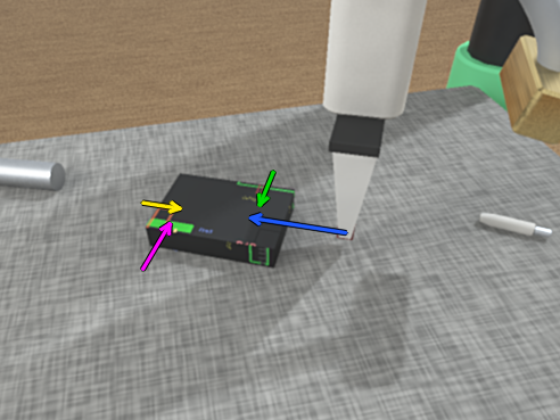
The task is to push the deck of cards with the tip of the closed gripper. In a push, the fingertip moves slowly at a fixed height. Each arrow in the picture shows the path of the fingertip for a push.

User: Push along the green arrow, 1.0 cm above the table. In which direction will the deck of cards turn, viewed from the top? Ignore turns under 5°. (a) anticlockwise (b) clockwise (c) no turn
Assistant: b
